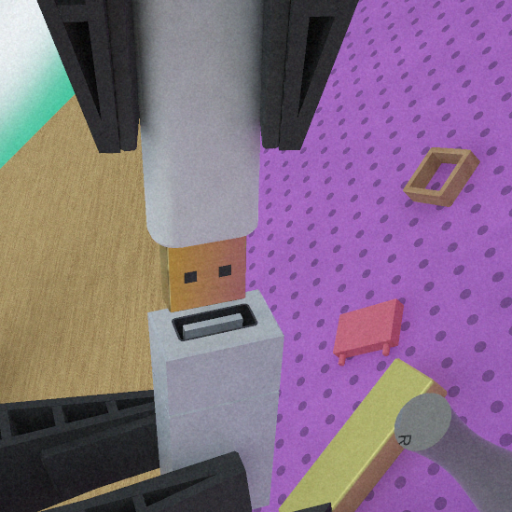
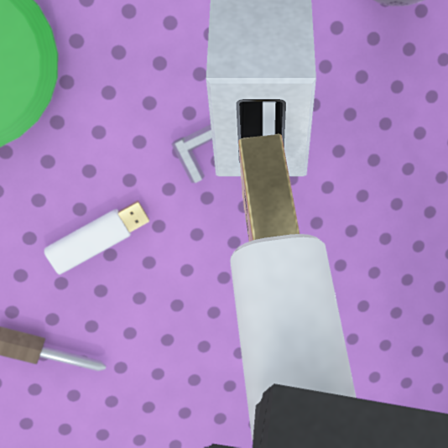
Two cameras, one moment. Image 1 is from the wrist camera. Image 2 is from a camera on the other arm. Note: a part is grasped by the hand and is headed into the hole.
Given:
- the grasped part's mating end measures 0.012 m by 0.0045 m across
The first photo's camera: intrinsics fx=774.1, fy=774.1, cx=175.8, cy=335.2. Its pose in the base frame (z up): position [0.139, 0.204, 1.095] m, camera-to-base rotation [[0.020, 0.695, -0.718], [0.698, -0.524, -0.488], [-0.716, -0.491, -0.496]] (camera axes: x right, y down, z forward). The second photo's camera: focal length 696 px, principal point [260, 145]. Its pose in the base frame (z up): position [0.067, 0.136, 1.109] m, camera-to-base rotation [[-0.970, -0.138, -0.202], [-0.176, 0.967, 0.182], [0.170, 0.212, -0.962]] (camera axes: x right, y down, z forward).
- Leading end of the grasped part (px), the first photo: [203, 298]
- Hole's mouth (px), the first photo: [214, 322]
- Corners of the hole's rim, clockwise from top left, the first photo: [173, 320], [246, 304], [256, 323], [181, 340]
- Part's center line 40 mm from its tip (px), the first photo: [198, 24]
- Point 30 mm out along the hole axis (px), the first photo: [214, 154]
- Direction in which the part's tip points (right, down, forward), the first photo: [0.04, 0.81, 0.59]
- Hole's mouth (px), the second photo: [261, 134]
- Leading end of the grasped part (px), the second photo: [260, 165]
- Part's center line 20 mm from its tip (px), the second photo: [289, 346]
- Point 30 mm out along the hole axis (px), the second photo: [261, 402]
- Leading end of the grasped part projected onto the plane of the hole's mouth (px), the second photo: [260, 125]
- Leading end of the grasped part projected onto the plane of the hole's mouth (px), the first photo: [204, 324]
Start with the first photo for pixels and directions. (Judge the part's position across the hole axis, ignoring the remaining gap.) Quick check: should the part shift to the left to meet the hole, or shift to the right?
It should shift to the right.
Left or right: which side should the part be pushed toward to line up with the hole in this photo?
right
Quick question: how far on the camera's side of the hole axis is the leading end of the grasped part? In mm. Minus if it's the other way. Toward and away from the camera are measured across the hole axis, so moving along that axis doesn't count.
0.6
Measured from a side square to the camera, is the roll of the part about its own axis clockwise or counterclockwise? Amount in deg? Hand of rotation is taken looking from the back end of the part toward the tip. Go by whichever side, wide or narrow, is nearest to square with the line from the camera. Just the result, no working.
Counterclockwise, 17 degrees
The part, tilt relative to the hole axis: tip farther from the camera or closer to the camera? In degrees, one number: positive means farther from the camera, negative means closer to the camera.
-8
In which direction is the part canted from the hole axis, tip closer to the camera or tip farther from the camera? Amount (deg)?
Closer, 8 degrees
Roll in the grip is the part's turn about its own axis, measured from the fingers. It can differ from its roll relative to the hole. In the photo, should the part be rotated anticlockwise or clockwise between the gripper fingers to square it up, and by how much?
It should be rotated 17° clockwise between the fingers.
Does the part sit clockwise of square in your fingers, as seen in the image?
No
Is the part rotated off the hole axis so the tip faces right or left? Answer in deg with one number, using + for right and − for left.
1
